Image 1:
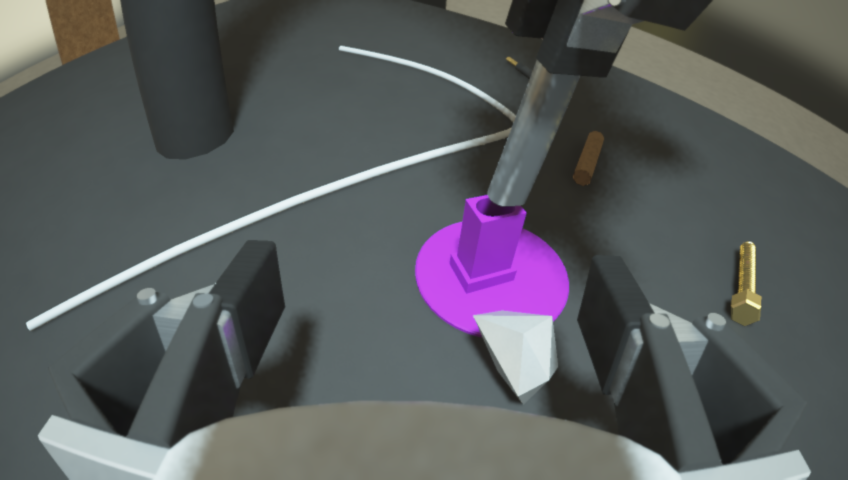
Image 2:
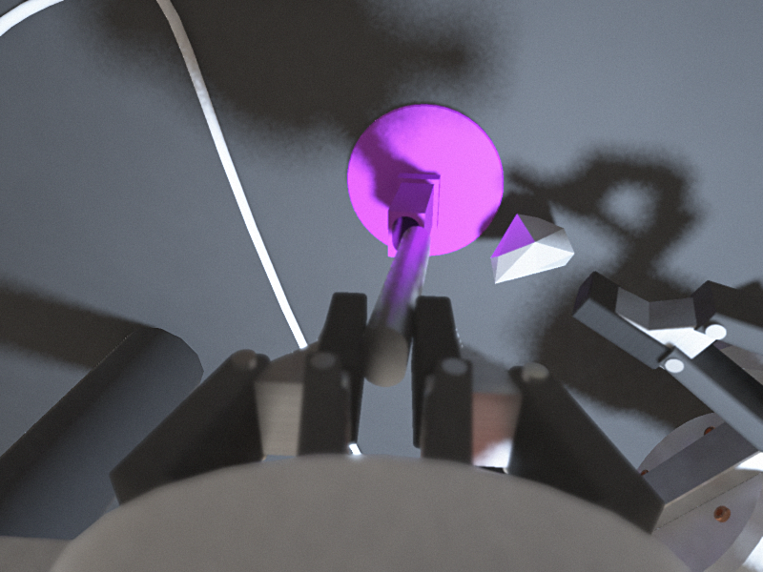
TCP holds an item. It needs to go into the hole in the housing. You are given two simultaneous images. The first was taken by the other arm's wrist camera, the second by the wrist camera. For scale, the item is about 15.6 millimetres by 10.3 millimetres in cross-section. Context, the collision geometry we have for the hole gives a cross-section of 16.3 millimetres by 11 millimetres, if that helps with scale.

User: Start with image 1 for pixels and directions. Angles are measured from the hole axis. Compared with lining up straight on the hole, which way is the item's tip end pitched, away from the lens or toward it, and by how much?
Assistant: Toward the lens, 3°
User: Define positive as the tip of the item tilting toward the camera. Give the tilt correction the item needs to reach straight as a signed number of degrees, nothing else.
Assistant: -3
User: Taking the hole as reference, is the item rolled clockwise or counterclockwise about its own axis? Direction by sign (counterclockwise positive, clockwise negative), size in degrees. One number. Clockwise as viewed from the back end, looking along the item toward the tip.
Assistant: -2
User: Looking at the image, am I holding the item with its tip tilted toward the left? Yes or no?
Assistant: Yes
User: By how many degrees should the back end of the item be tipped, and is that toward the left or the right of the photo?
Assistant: 8°, toward the left.
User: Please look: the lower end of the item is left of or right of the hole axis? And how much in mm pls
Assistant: 3.2 mm right
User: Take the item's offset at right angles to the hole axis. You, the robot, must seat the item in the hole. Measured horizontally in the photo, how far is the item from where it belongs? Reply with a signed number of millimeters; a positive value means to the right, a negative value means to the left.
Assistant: +3.2 mm
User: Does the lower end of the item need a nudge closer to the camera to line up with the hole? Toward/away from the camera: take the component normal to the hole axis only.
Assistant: no
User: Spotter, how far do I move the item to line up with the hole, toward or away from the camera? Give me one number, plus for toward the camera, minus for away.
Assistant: -4.0 mm
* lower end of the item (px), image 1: [506, 196]
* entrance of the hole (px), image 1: [496, 206]
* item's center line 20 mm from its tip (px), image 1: [525, 151]
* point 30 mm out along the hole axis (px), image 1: [509, 139]
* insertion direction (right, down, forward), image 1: [-0.06, 0.72, 0.70]
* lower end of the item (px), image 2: [416, 246]
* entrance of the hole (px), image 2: [405, 235]
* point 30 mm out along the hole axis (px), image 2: [391, 275]
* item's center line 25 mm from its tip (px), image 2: [408, 272]
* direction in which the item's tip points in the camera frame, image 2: [0.16, -0.40, 0.90]
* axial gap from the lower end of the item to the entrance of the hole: 8.7 mm
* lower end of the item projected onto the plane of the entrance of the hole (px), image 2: [419, 236]
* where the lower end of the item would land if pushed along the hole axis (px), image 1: [502, 214]
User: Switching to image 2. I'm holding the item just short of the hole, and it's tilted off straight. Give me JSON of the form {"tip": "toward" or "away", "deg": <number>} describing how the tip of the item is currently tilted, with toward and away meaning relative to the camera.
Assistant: {"tip": "away", "deg": 9}
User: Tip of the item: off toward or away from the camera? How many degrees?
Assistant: Away, 9°
